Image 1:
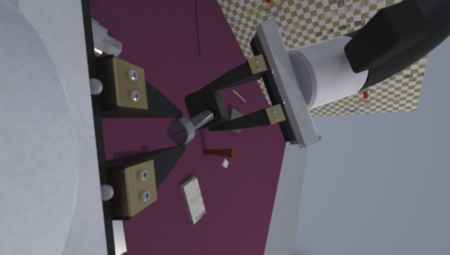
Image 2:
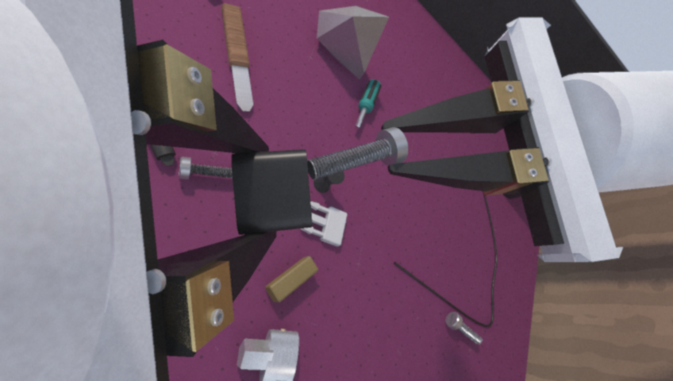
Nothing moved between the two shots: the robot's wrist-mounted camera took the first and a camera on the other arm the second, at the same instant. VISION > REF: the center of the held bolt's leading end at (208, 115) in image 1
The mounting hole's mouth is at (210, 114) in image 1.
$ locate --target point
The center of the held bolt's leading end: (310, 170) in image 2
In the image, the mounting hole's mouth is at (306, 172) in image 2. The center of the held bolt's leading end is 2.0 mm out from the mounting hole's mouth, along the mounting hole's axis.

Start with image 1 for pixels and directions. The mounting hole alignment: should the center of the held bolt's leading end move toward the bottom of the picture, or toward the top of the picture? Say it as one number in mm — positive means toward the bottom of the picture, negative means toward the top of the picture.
-1
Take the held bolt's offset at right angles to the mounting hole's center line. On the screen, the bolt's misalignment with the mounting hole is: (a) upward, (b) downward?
(b) downward
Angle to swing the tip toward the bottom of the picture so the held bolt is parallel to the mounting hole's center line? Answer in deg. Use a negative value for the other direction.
17
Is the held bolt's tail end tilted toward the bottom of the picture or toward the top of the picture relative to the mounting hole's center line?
down
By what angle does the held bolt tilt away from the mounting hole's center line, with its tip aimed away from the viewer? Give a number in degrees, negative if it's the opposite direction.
-7
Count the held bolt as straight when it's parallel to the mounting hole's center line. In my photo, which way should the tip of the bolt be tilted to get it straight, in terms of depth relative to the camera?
Away from the camera
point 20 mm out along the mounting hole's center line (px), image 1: (202, 113)
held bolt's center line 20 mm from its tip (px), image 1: (198, 121)
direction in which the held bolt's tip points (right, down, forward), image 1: [0.36, -0.30, 0.88]
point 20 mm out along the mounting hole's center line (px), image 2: (349, 169)
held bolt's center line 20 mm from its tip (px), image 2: (348, 159)
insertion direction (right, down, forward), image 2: [-0.98, 0.08, -0.16]
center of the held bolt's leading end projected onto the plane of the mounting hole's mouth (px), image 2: (306, 170)
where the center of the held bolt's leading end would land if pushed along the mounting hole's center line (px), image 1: (209, 115)
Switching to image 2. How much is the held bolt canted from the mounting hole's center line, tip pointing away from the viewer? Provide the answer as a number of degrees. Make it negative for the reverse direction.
-15
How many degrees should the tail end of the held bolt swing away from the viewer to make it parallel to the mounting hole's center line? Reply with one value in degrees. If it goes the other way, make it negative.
-15
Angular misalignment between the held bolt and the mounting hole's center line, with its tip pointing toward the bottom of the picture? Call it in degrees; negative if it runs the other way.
11
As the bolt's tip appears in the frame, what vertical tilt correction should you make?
Tip tilted up
